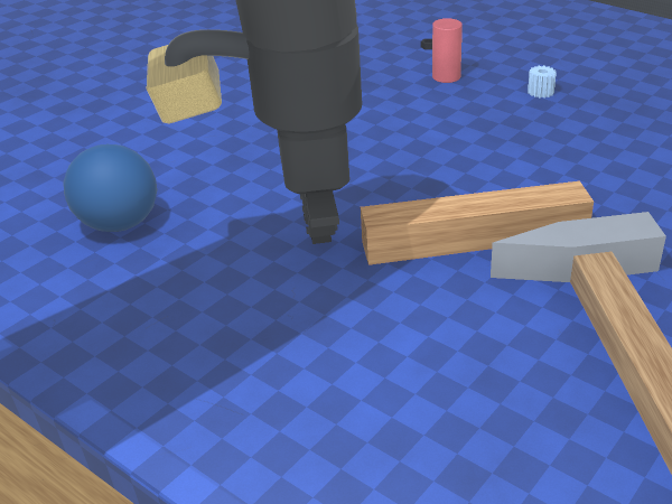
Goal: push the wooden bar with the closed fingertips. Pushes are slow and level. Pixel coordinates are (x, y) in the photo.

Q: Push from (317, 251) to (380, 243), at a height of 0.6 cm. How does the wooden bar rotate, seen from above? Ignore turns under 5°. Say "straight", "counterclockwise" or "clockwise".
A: straight
